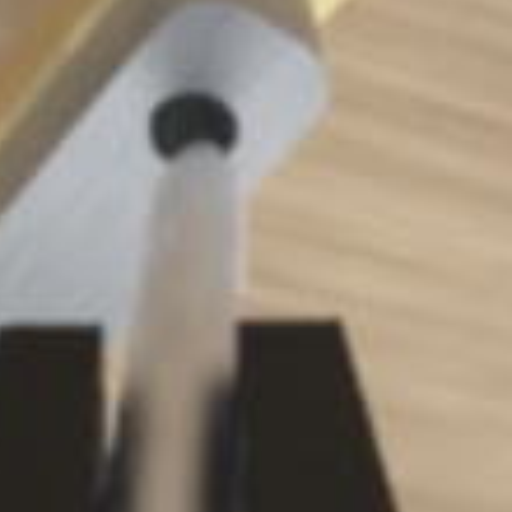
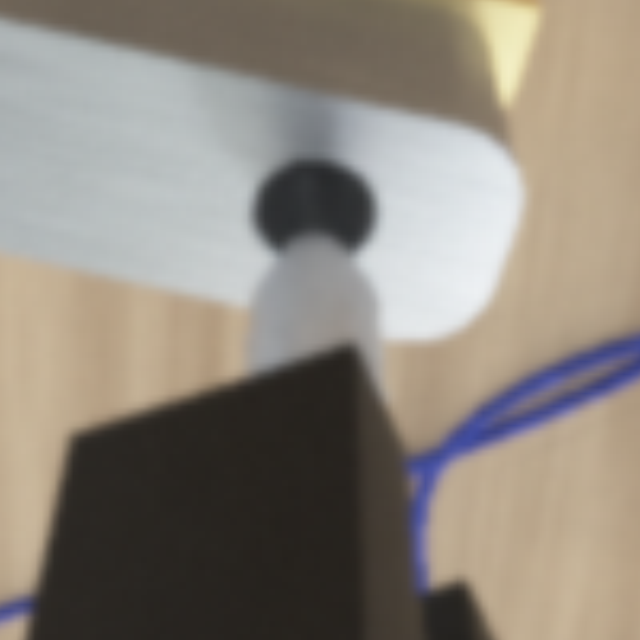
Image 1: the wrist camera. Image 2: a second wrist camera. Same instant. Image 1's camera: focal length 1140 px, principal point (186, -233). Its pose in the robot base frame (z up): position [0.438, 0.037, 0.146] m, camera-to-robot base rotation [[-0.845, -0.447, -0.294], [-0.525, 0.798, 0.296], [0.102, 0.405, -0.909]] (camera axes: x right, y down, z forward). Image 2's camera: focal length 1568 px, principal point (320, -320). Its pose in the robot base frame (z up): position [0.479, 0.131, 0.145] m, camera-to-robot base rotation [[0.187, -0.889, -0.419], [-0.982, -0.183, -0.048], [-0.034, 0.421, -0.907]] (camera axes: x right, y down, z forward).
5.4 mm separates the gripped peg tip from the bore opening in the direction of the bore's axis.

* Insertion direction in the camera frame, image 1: [0.01, -0.33, 0.94]
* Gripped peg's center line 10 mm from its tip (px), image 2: (314, 335)
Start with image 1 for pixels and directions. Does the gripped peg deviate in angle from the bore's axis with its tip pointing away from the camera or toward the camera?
Away
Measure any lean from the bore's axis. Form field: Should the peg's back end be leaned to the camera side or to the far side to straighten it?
The back end should be leaned 1.7° to the far side.
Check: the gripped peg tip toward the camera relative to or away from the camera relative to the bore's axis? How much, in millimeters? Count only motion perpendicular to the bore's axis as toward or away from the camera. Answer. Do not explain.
Away, 0.4 mm
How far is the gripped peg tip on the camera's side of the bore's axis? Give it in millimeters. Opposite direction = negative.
-0.4
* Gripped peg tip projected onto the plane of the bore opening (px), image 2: (315, 226)
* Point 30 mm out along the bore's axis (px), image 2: (313, 468)
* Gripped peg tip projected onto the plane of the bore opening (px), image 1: (202, 134)
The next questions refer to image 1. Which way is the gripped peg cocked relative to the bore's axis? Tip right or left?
Right
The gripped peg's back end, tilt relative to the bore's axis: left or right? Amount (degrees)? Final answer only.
Left, 3.9°
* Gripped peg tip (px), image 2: (314, 264)
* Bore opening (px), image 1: (192, 132)
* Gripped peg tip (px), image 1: (202, 163)
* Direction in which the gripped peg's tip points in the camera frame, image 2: [0.00, -0.23, 0.97]
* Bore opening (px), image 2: (314, 214)
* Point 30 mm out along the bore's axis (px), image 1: (192, 321)
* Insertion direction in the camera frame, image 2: [0.00, -0.30, 0.95]
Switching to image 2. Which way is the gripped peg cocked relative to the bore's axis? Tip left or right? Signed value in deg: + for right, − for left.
-0.1
